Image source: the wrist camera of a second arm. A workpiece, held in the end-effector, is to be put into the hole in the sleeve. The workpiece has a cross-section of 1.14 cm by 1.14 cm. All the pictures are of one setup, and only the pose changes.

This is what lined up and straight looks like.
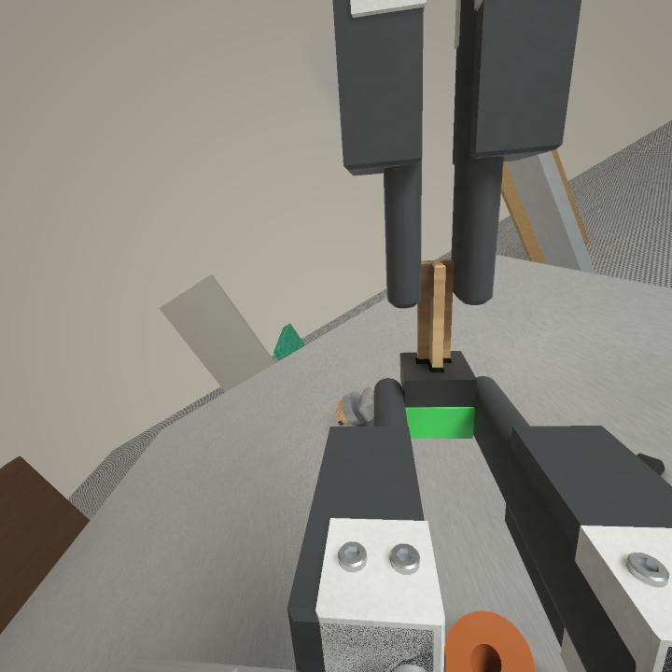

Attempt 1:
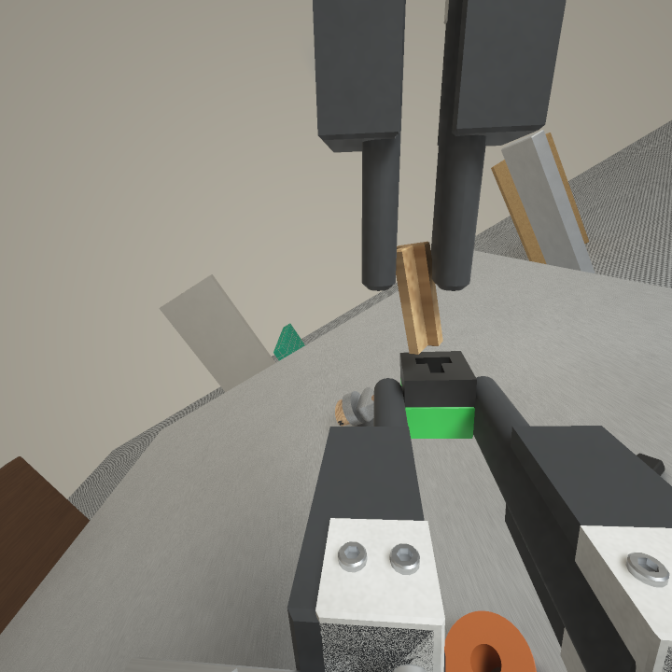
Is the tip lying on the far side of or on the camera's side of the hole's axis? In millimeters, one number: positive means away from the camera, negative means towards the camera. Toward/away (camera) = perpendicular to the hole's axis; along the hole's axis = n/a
-3
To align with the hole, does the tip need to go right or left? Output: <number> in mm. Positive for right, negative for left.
+5
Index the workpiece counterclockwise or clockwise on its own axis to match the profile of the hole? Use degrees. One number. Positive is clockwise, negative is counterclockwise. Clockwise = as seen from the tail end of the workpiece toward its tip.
-31.8
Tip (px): (421, 348)

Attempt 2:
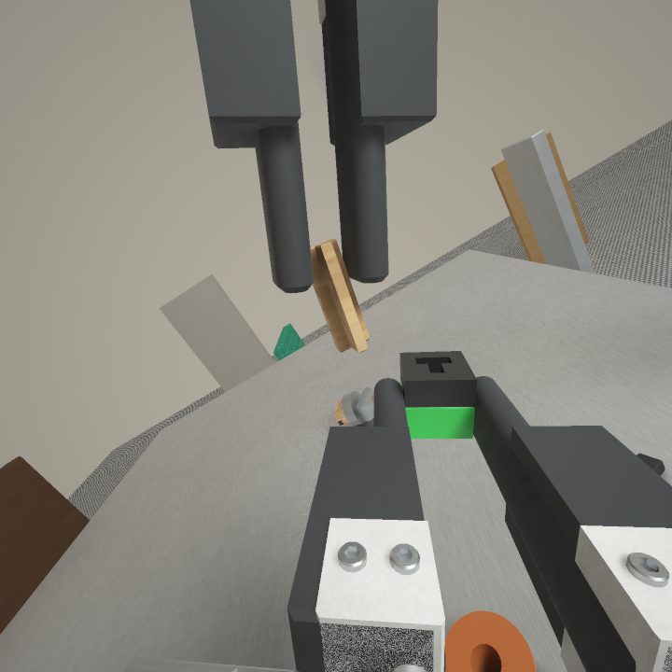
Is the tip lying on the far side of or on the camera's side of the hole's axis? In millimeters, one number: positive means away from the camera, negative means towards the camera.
-11
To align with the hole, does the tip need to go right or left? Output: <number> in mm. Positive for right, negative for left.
+26
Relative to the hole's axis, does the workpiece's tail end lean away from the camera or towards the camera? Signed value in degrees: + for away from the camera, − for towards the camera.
0.0
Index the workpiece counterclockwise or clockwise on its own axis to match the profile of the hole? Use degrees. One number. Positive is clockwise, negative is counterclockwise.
+24.7
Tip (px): (357, 347)

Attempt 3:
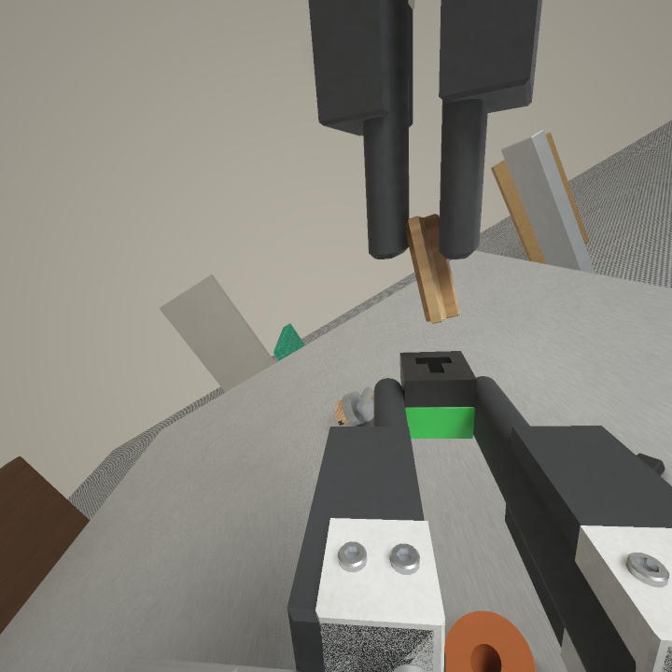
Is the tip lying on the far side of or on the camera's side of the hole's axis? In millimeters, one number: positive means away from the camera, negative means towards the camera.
+1
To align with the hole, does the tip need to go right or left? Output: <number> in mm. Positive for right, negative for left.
-2
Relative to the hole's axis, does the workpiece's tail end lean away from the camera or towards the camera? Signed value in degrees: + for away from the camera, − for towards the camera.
+11.5
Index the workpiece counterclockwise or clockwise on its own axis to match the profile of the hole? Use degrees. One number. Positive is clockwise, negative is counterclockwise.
-22.0
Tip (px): (440, 320)

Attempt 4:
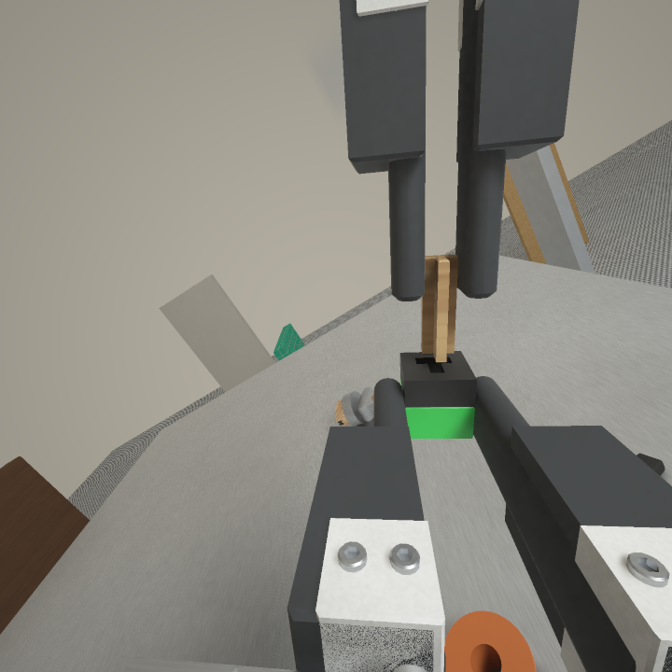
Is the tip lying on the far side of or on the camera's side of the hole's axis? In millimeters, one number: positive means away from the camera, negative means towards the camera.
+1
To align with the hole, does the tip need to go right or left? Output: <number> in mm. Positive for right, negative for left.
-1
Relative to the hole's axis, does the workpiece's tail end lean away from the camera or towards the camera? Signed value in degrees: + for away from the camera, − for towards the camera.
0.0
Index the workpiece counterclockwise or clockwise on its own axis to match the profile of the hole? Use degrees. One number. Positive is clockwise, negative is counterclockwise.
-1.3
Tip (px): (438, 356)

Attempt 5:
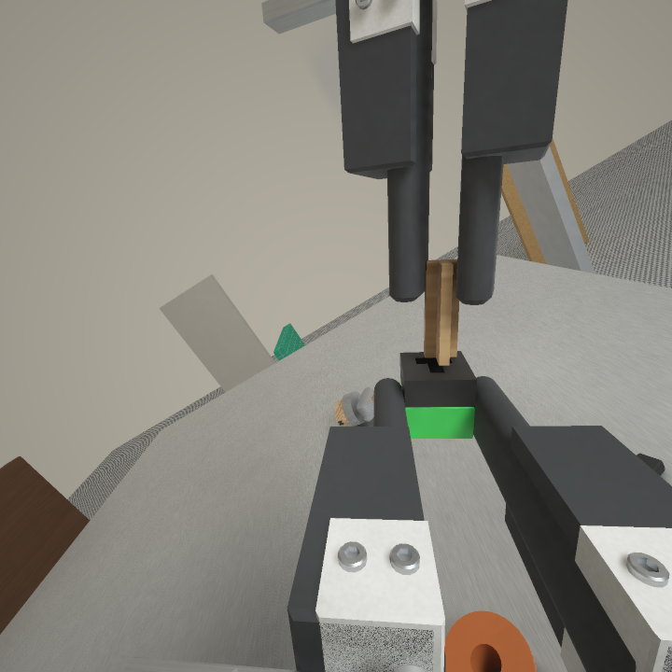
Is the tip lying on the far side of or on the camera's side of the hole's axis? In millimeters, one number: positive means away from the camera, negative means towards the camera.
+1
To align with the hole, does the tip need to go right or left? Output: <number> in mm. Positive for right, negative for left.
-2
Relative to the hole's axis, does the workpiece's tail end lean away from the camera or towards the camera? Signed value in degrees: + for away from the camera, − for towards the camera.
+2.9
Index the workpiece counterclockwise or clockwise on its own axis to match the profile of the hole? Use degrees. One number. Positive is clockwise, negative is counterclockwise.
-1.0
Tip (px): (441, 360)

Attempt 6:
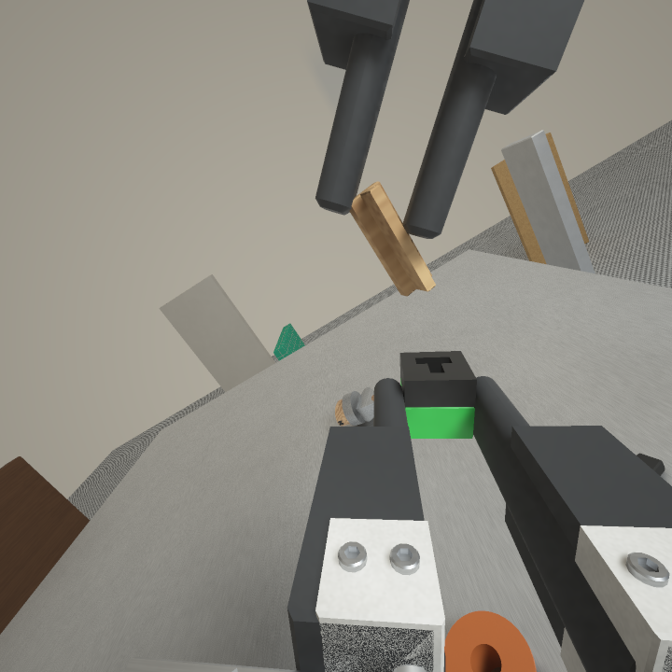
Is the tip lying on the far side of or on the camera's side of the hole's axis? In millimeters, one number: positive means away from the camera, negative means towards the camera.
-3
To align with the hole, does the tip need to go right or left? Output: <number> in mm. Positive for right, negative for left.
+4
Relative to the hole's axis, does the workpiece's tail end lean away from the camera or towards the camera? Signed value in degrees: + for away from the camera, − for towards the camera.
-12.5
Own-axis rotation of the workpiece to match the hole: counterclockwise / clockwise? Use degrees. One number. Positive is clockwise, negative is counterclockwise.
+25.4
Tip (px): (422, 287)

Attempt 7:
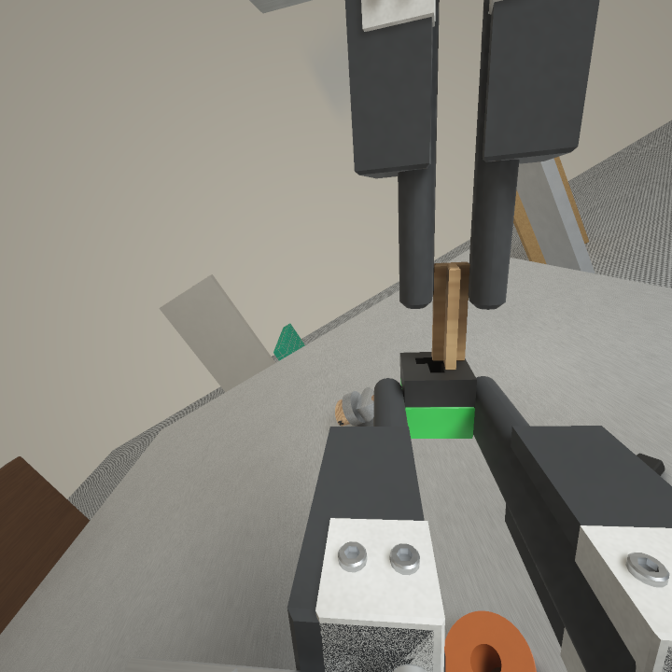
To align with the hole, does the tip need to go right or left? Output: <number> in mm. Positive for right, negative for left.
-5
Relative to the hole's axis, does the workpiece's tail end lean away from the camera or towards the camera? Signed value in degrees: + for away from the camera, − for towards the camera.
0.0
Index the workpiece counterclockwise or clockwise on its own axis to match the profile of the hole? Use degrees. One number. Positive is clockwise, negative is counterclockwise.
-4.8
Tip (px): (448, 363)
